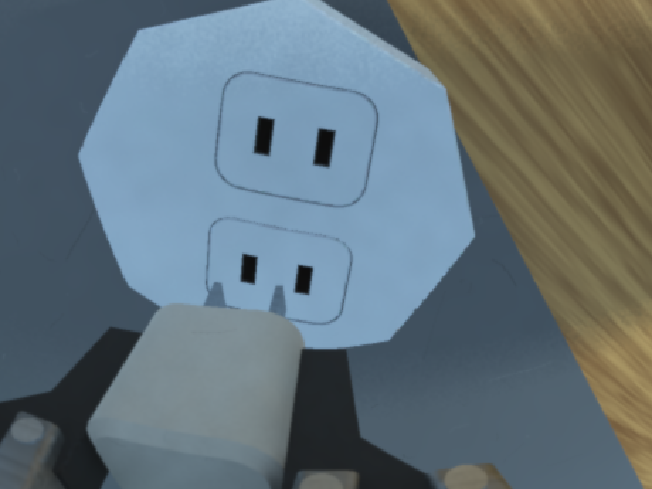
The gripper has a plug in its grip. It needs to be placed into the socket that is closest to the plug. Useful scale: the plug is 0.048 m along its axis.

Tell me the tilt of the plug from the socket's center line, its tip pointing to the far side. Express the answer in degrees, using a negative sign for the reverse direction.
0
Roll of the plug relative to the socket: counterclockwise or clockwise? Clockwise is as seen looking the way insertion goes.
counterclockwise
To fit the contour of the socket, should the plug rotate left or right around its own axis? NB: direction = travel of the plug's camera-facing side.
right
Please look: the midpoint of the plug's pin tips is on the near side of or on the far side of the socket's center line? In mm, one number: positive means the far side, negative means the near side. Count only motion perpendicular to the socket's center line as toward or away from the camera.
-1.9
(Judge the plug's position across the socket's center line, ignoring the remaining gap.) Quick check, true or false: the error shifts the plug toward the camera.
True
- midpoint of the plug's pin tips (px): (250, 295)
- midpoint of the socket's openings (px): (276, 275)
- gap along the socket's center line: 13.0 mm
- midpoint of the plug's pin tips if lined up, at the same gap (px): (266, 307)
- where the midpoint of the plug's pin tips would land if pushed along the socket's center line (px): (261, 263)
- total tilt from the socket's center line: 0°
